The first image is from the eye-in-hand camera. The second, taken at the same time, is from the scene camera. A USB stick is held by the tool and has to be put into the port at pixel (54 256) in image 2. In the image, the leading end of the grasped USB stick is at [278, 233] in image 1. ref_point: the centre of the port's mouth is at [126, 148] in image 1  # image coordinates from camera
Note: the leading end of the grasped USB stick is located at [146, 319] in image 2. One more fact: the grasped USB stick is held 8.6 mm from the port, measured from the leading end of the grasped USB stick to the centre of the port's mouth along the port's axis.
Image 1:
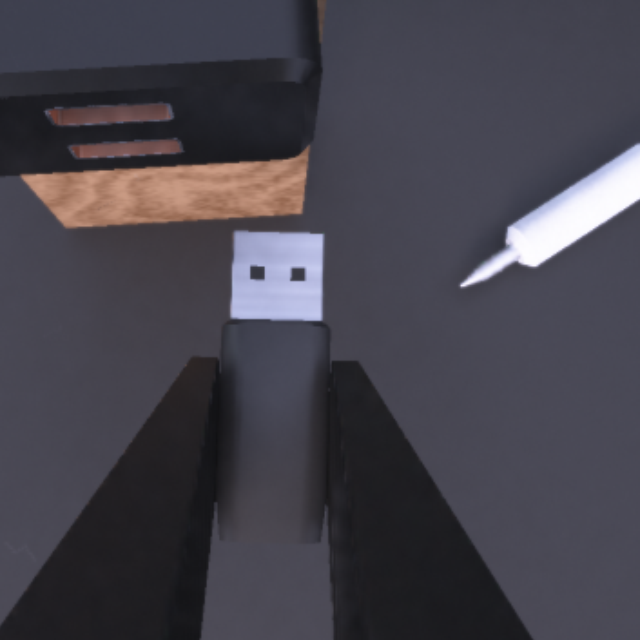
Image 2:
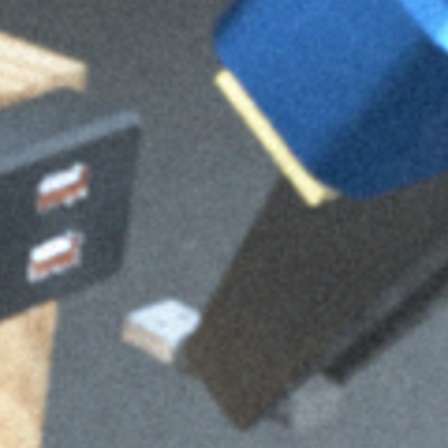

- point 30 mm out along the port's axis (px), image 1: [134, 397]
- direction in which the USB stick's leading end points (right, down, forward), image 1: [0.03, -0.98, 0.20]
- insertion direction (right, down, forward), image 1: [-0.07, -0.97, 0.21]
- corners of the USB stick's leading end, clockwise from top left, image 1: [233, 229], [324, 231], [323, 238], [234, 235]
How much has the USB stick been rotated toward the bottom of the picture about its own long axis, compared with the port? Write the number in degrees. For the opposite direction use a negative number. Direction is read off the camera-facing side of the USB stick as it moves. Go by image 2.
0
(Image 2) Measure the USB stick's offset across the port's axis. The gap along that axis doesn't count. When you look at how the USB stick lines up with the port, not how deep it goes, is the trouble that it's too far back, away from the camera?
Yes
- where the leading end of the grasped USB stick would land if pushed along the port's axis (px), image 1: [274, 171]
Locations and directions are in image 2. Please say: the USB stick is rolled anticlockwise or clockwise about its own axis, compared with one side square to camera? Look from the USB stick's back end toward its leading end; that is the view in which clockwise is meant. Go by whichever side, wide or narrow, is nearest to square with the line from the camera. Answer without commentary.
anticlockwise
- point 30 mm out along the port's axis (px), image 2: [192, 315]
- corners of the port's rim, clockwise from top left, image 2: [33, 251], [79, 233], [75, 260], [30, 279]
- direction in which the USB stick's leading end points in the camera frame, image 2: [-0.62, -0.37, 0.69]
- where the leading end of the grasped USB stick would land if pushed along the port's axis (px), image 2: [108, 302]
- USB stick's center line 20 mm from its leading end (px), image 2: [230, 363]
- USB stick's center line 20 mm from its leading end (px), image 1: [274, 384]
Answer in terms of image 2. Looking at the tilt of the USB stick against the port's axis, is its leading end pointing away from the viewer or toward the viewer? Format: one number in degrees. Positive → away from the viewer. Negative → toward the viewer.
4
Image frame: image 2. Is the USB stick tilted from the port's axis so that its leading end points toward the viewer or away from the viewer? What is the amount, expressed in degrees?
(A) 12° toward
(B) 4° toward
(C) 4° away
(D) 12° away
C
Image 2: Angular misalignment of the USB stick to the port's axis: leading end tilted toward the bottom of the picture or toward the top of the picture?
up
